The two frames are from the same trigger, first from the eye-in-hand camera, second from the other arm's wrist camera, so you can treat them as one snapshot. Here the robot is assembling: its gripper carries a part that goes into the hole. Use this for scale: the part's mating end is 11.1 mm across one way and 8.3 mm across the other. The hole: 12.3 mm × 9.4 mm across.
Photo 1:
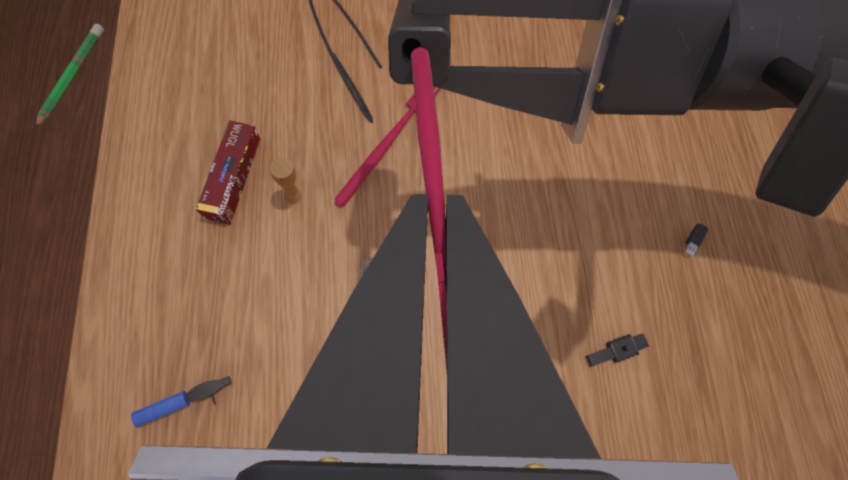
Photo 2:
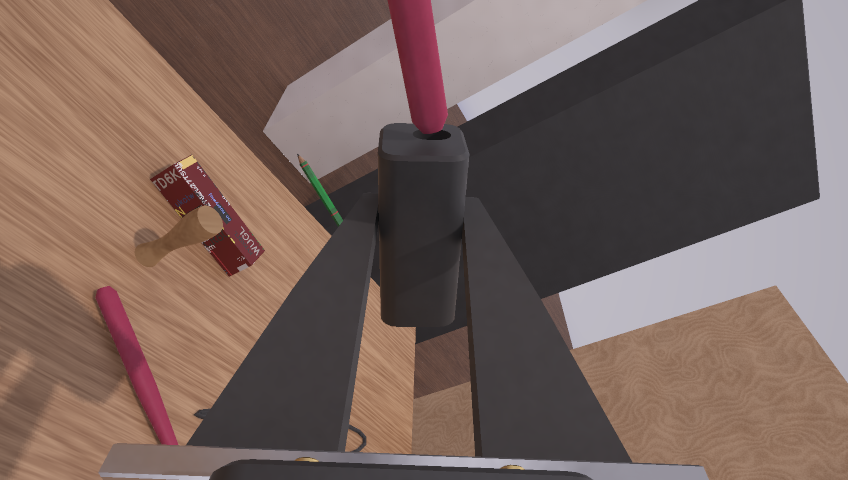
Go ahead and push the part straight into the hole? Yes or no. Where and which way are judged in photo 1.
No. Tilt the part's rear end 7° left and 11° to the near side, pivoting on its leading end. Twist it 11° clockwise, as seen from its rear end. Move the part 4.1 mm left. Then slide it straight in.
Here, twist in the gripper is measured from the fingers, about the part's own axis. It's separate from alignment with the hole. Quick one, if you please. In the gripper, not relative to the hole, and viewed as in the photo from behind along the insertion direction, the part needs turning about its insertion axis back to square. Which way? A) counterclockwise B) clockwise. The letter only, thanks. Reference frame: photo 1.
B
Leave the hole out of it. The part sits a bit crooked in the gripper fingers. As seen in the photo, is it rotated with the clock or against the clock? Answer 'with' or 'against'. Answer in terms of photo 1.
against
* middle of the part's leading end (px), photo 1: [420, 54]
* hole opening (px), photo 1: [411, 51]
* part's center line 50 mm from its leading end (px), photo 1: [427, 121]
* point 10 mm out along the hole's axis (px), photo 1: [410, 58]
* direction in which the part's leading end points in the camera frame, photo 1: [-0.06, -0.78, 0.62]
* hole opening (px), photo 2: [431, 134]
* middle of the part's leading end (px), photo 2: [431, 129]
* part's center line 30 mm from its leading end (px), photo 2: [414, 27]
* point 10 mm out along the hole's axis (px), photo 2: [433, 103]
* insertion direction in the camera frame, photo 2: [-0.03, 0.84, 0.54]
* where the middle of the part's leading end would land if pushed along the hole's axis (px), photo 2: [431, 139]
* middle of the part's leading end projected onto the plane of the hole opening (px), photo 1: [420, 52]
